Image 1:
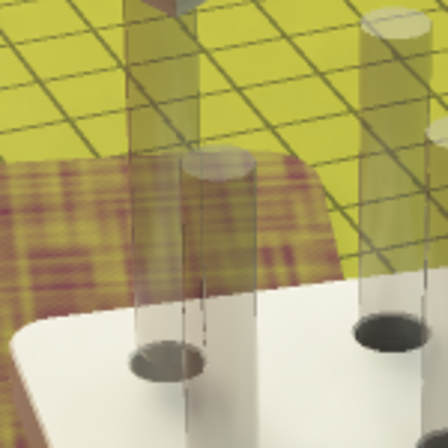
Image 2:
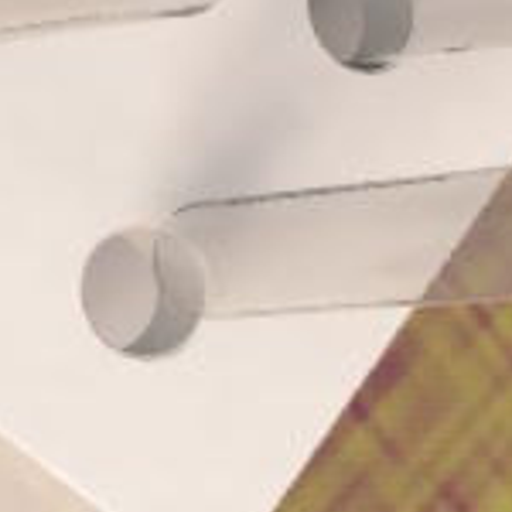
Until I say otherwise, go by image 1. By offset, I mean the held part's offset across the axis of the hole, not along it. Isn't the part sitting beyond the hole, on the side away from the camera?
No

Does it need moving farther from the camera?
Yes.

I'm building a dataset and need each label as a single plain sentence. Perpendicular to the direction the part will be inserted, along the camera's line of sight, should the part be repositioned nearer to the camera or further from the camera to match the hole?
It should be repositioned further from the camera.

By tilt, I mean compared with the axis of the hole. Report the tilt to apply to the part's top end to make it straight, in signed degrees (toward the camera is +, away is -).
-5°

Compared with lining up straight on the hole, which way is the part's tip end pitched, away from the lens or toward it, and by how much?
Away from the lens, 5°

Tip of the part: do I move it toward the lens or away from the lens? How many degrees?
Toward the lens, 5°
